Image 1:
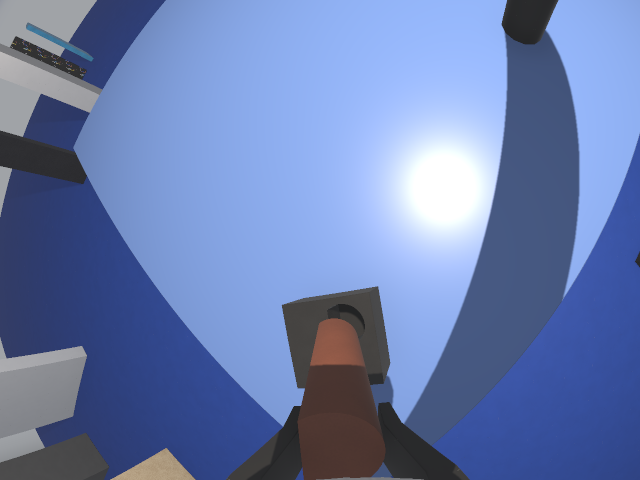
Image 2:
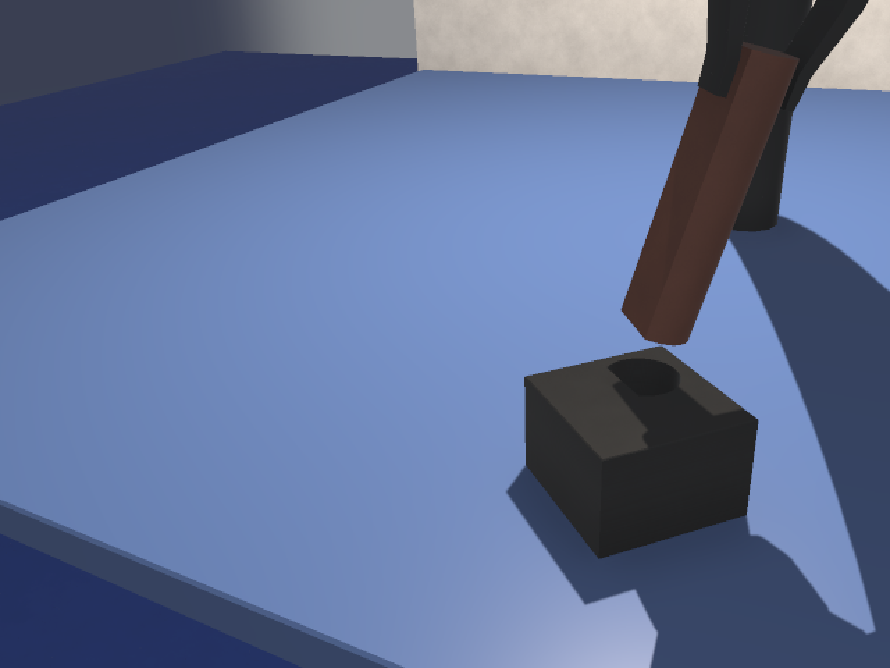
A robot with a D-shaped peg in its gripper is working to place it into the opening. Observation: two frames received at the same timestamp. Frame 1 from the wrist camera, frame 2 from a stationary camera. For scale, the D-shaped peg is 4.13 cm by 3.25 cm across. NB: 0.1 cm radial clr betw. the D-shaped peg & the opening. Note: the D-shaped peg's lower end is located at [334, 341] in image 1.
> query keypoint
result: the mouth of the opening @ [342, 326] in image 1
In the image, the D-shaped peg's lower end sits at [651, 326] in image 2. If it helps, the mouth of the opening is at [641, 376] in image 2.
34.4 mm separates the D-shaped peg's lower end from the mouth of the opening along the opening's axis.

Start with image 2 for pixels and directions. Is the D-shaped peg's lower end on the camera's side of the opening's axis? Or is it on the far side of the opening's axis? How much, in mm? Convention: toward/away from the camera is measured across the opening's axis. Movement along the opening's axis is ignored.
5.3 mm to the camera's side
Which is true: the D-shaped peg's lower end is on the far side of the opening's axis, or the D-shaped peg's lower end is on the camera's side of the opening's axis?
Camera's side
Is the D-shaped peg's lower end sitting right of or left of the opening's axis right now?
Right
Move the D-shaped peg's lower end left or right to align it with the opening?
Left
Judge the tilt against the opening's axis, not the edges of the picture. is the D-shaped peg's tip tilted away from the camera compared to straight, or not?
no
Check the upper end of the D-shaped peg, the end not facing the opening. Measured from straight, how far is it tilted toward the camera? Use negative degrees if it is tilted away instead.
-4°
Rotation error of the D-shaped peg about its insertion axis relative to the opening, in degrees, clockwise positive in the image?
+8
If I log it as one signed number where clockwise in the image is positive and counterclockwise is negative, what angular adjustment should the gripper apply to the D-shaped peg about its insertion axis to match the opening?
-8°
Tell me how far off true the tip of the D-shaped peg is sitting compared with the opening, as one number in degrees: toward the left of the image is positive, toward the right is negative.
15°
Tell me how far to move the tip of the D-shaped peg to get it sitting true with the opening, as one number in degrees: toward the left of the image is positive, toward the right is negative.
-15°
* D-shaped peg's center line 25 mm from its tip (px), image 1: [333, 351]
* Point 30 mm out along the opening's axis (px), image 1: [333, 333]
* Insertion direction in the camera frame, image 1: [0.32, 0.06, 0.95]
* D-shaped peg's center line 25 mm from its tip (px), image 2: [666, 285]
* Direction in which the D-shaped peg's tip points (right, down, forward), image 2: [-0.22, 0.88, 0.43]
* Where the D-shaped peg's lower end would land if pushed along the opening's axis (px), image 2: [648, 381]
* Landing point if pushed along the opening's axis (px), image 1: [344, 332]
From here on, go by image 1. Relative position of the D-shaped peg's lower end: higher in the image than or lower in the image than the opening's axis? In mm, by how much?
6.3 mm lower
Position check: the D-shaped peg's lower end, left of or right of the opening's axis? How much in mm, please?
1.5 mm right
